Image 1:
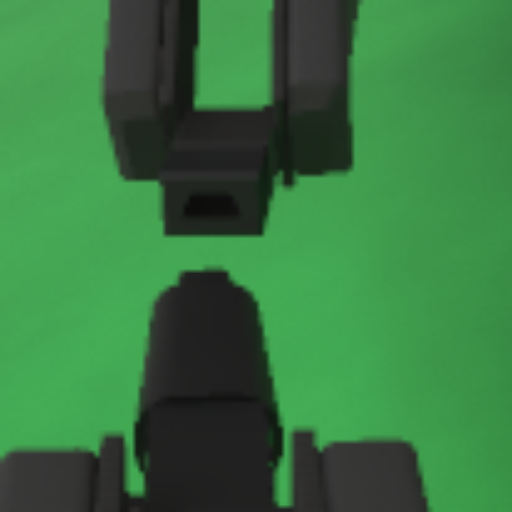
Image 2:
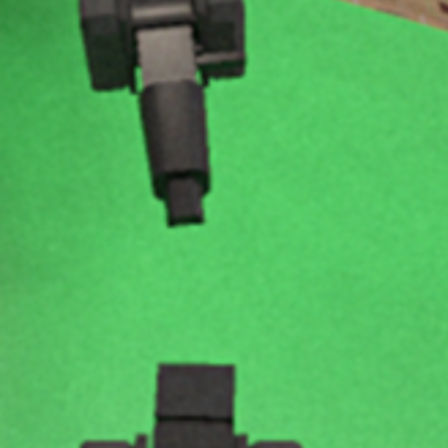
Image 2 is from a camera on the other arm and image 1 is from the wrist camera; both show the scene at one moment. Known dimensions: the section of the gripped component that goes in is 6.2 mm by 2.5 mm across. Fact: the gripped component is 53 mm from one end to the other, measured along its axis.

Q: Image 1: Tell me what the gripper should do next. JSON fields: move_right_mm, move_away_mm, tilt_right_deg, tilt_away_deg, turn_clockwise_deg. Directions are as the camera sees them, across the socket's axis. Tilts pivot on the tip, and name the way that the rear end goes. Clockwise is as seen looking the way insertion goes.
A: {"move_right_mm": -1.6, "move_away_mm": 3.6, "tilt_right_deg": -8, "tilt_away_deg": 0, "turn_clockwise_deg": -2}
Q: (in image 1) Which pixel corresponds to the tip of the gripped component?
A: (204, 281)
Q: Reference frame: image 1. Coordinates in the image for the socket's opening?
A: (211, 206)
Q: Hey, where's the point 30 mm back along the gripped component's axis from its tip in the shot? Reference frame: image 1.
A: (208, 459)
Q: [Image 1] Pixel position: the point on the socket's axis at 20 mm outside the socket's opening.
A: (186, 284)
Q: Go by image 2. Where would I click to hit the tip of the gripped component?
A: (185, 221)
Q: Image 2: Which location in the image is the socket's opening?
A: (197, 374)
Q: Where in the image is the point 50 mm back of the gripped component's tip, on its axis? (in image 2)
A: (162, 21)
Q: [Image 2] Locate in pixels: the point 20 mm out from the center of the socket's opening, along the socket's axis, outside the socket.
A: (202, 262)
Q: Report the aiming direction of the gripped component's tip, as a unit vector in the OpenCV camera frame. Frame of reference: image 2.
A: [0.10, 0.82, -0.56]
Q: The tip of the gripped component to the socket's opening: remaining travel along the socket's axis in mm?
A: 26 mm
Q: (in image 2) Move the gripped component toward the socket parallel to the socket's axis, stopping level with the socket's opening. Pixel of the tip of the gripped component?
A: (177, 363)
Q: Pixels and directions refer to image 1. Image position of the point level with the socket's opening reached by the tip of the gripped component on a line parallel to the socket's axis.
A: (234, 181)
